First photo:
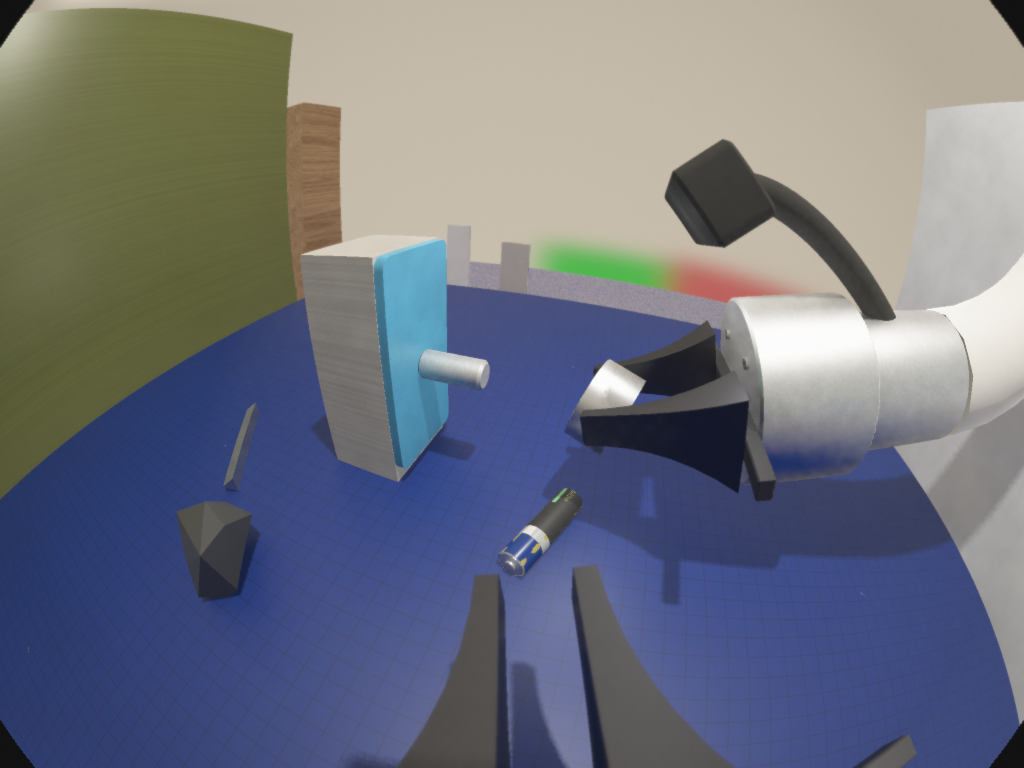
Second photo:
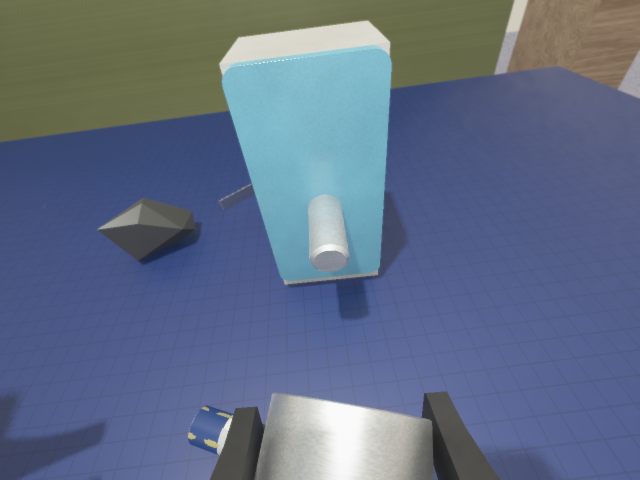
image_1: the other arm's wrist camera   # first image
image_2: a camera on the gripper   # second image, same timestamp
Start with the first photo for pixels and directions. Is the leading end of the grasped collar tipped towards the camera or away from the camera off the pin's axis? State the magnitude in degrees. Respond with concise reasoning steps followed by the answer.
If it were straight, the grasped collar would be seen about 88° from end-on
It's seen about 84° from end-on
Its rear end leans 88 - 84 = 4° towards the camera, so its leading end points away from the camera
Answer: 4° away
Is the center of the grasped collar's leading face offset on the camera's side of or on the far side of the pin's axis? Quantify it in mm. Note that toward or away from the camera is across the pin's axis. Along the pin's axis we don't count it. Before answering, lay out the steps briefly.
The first photo: leading end at (587, 396), pin at (485, 376)
The second photo: leading end at (349, 406), pin at (330, 261)
Let g be the gap along the axis, d the offset away from the first photo's camera, and s the offset downward in the first photo
s ≈ -0.6 mm
In the first photo it looks 47.4 mm out along the axis: 0.95 g + 0.3 d = 47.4
In the second photo it looks 1.2 mm across the axis (right is positive): 0.87 d - 0.5 s = 1.2
Solving: g = 49.6 mm, d = 1.0 mm
Answer: 1.0 mm to the far side
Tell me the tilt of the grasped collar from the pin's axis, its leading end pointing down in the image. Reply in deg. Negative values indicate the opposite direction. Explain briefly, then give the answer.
Leading end at (587, 396)
10 mm back along its center line: (606, 407)
If it were straight, that would be at (608, 400)
The difference has a component of 7.5 px down in the image
At about 2.21 px/mm, that's 7.5 / 2.21 = 3.4 mm
Its rear end leans asin(3.4 / 10) = 20° that way, so its leading end points up in the image
Answer: -20
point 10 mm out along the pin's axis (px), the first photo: (504, 380)
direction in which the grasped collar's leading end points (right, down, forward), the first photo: [-0.81, -0.52, 0.28]
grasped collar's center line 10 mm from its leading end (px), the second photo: (344, 454)
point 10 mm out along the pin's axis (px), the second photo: (332, 282)
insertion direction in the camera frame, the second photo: [-0.05, -0.69, 0.72]
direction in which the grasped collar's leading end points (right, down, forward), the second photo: [0.16, -0.86, 0.49]
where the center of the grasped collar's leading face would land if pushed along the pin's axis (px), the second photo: (333, 261)
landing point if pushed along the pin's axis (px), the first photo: (486, 375)
